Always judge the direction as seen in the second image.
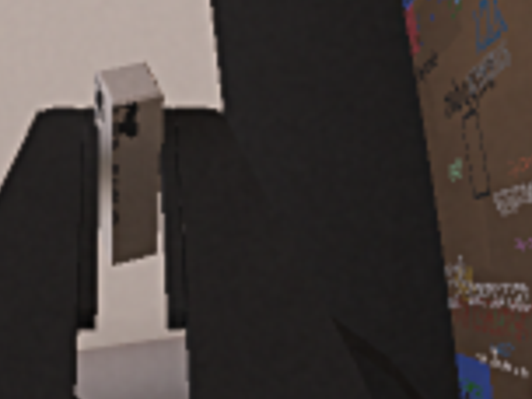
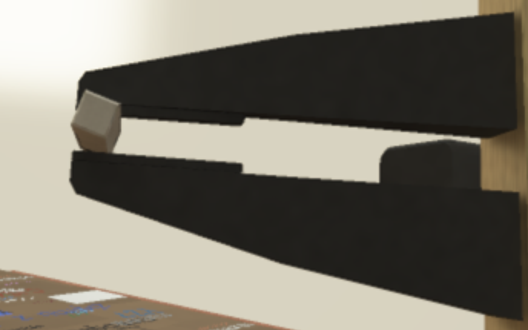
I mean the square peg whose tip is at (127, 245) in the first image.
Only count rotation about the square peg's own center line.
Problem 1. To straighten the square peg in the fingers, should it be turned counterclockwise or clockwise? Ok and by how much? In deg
18.4° counterclockwise

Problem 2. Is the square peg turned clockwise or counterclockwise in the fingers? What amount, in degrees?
18.4° clockwise
